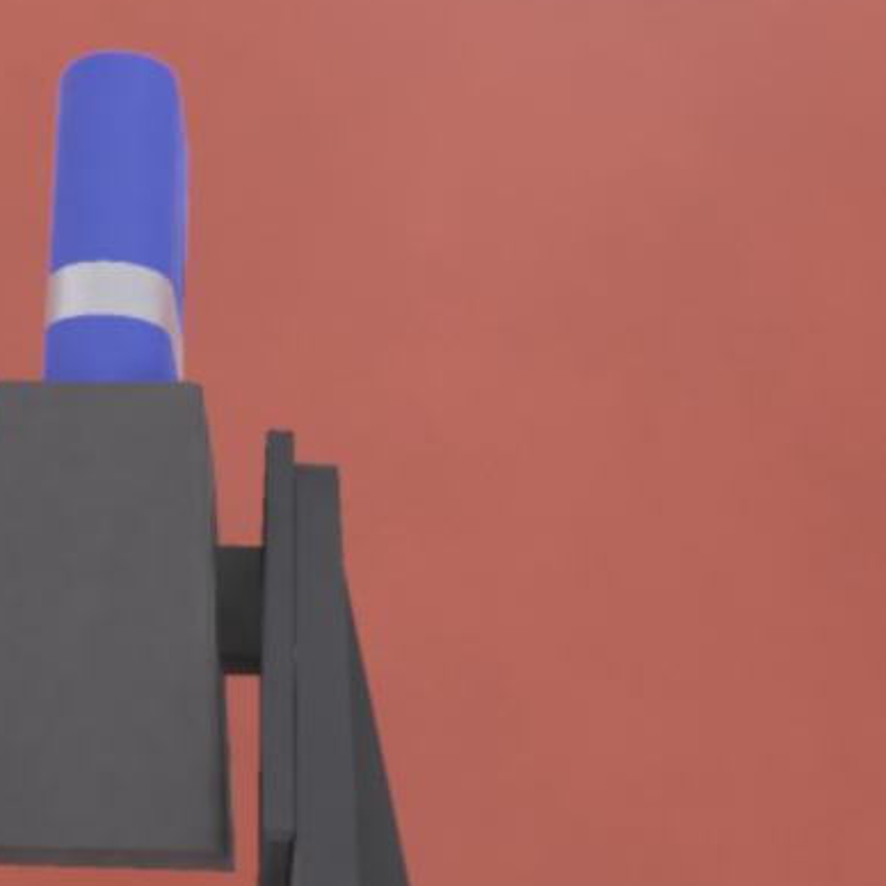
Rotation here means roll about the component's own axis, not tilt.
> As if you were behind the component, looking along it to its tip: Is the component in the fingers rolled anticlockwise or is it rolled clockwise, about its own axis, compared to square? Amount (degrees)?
Anticlockwise, 2°

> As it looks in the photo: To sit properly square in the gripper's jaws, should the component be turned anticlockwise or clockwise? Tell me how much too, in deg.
Clockwise, 2°

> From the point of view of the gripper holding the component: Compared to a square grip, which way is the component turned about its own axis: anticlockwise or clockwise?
Anticlockwise
